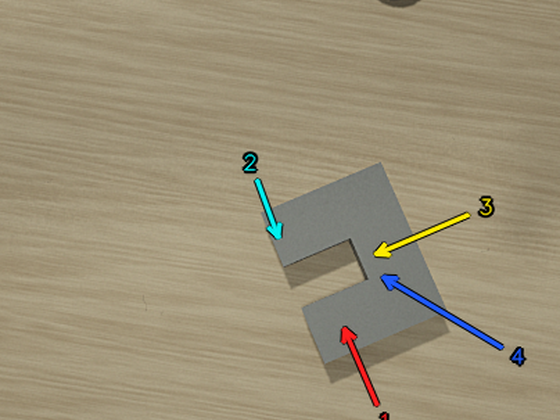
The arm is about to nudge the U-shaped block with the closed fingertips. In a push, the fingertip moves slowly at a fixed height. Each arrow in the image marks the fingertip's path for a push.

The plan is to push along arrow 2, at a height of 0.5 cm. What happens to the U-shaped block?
It slides, and turns counterclockwise by about 20° (seen from above).
